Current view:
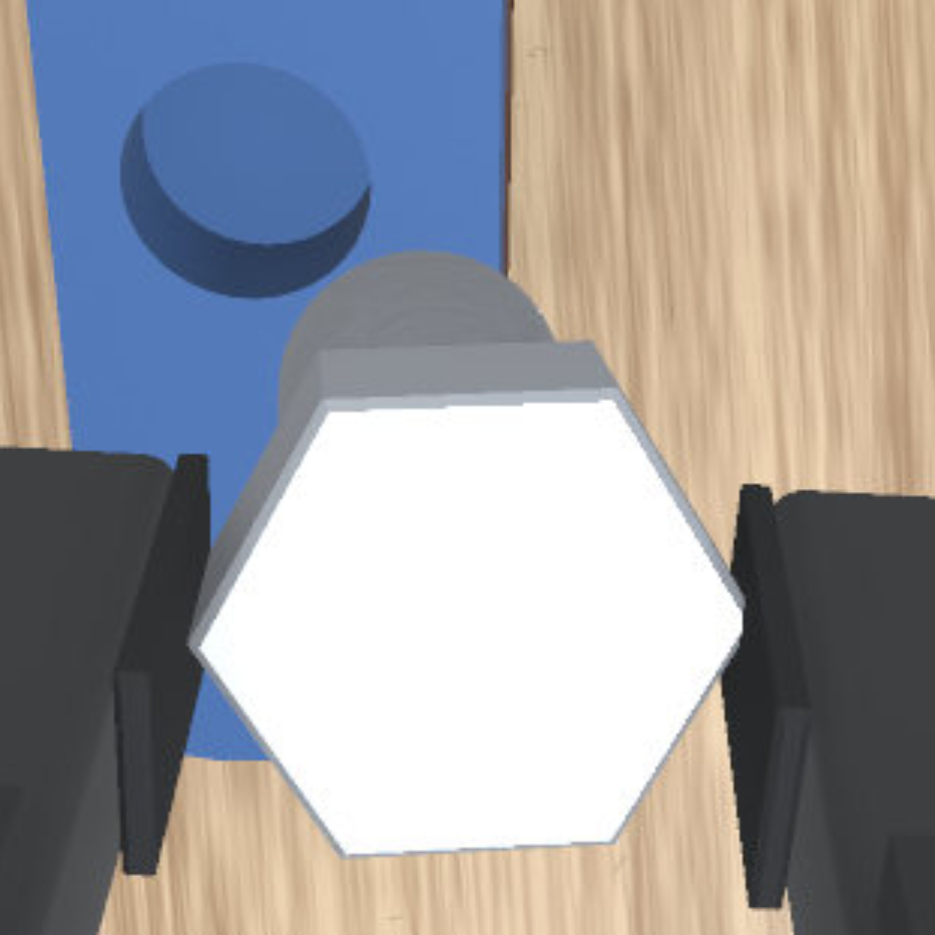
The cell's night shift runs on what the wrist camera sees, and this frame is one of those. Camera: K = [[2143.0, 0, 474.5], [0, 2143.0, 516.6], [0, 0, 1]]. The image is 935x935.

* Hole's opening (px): (245, 184)
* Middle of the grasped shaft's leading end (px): (421, 390)
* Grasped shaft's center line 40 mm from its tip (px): (471, 616)
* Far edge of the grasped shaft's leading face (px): (393, 522)
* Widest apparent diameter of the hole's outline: 254 px
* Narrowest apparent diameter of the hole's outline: 231 px
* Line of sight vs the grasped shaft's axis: 16.3°
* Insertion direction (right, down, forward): [0.03, -0.51, 0.86]
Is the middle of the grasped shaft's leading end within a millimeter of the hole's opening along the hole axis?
No
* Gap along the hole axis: 26.6 mm
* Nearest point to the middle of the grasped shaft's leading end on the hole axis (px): (197, 336)
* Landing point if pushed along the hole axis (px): (438, 231)
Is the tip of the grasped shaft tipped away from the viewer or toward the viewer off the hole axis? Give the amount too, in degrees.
Away, 12.4°
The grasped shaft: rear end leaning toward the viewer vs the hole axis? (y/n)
Yes
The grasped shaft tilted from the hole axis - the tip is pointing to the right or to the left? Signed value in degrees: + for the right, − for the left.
-3.7
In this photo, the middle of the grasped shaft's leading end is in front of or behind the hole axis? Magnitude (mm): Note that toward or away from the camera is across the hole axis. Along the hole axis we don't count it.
Behind, 0.4 mm
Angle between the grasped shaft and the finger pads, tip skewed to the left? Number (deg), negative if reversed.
5.8
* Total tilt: 12.9°
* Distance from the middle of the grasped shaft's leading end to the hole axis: 15.1 mm
